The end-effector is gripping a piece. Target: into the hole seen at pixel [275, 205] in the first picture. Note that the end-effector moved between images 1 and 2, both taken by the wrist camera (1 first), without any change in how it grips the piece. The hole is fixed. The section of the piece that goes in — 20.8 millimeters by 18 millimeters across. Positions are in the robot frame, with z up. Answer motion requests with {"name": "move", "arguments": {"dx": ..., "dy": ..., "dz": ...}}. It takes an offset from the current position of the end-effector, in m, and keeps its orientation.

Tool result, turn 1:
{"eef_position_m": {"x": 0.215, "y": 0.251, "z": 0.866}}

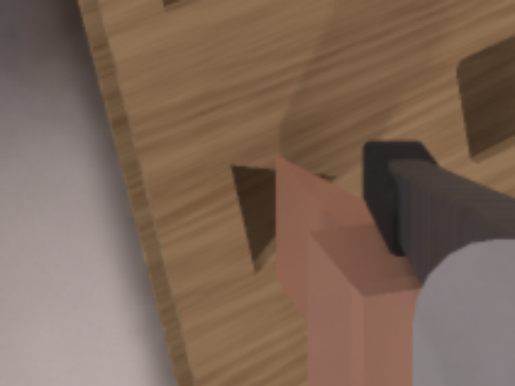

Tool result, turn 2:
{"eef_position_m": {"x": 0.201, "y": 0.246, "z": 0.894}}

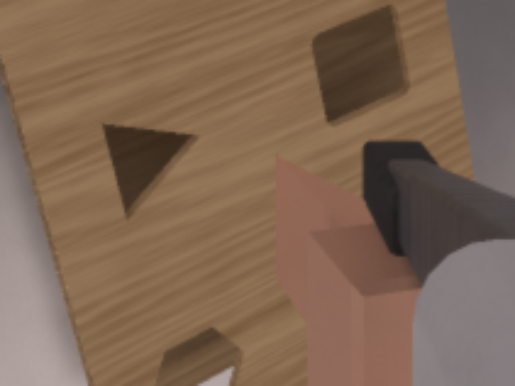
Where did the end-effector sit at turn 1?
{"x": 0.215, "y": 0.251, "z": 0.866}
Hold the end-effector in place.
{"name": "move", "arguments": {"dx": 0.000, "dy": 0.000, "dz": 0.000}}
